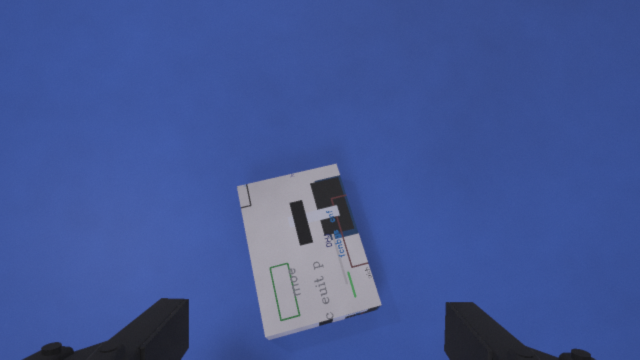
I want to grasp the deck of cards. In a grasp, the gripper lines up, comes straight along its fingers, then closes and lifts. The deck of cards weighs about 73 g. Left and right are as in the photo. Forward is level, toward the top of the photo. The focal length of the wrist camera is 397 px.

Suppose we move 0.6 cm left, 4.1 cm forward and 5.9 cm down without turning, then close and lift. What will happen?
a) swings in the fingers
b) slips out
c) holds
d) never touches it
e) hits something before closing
c

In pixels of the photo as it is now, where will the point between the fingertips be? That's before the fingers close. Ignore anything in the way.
(306, 258)

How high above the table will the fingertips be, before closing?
1.2 cm

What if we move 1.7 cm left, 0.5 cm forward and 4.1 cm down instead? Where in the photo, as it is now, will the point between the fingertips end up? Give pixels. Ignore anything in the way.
(282, 324)

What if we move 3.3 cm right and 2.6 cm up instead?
(420, 315)

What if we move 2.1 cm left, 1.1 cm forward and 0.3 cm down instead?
(265, 296)
